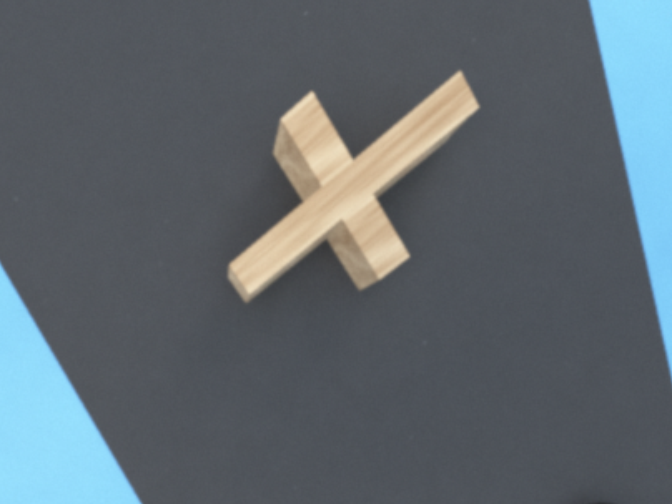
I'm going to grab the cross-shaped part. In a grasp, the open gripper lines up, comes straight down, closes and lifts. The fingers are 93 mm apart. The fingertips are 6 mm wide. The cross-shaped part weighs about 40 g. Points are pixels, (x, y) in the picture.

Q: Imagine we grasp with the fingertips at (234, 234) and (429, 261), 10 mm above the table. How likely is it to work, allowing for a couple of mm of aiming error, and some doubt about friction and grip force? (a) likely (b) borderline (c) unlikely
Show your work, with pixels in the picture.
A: Way in: clear.
The fingers overlap it by 15 mm from their tips.
Width at the pads: 63 mm
Once gripped, the pads press on it about 25° from head-on.
Weight: about 40 g
Center of mass: (338, 202), 18 mm horizontally from the middle of where it's gripped
The pads can hold that.
Answer: a
